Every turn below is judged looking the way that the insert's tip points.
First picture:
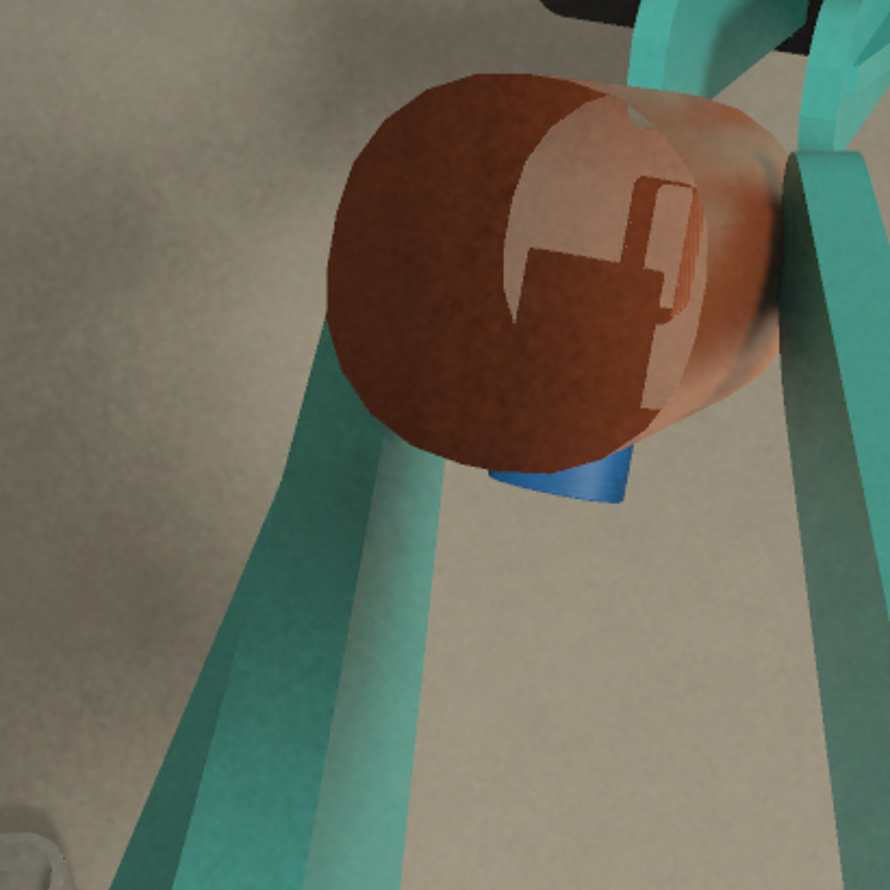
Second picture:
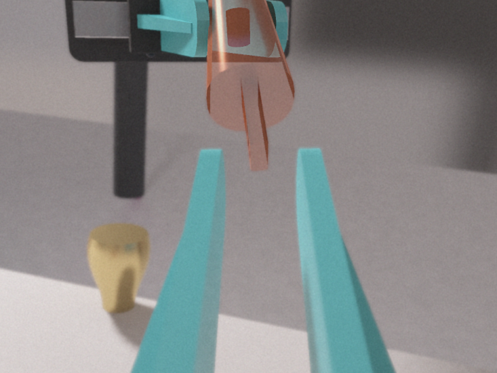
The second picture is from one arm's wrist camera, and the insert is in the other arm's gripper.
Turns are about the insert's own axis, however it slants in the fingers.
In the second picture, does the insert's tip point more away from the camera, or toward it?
toward
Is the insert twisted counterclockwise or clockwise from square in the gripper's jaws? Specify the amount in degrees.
clockwise, 11°
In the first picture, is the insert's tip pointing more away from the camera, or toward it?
away
